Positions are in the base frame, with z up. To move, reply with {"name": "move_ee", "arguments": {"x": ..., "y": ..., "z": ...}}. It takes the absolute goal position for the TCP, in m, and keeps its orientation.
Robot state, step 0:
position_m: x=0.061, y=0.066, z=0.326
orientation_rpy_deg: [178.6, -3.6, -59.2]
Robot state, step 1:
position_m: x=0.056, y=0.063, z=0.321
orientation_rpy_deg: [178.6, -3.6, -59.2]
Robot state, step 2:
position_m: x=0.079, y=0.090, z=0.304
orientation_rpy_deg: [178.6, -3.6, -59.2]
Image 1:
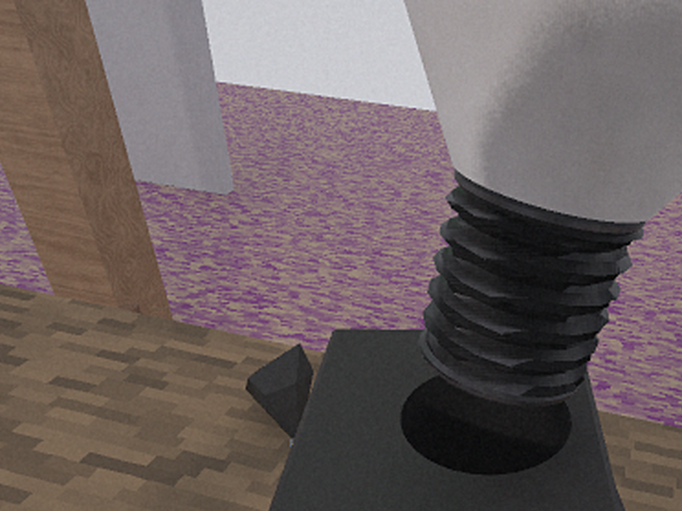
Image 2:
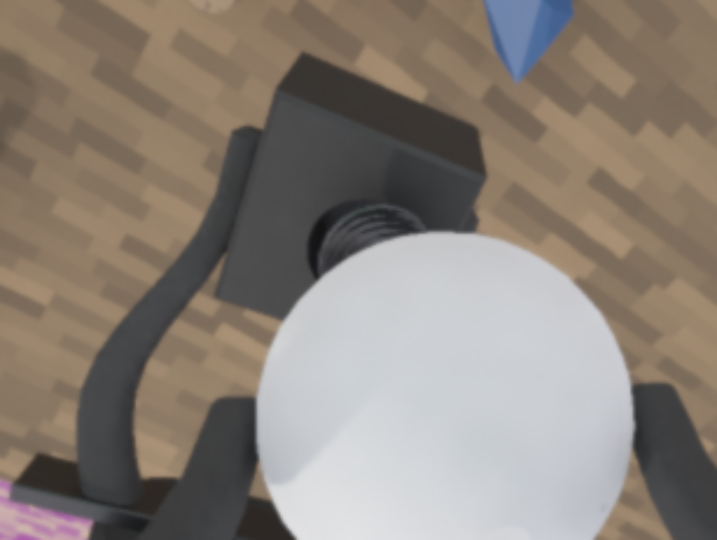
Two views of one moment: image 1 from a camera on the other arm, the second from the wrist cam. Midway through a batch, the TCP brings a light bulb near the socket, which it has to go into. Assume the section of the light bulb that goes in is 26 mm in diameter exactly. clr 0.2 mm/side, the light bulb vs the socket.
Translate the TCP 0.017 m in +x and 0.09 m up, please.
{"name": "move_ee", "arguments": {"x": 0.096, "y": 0.090, "z": 0.394}}
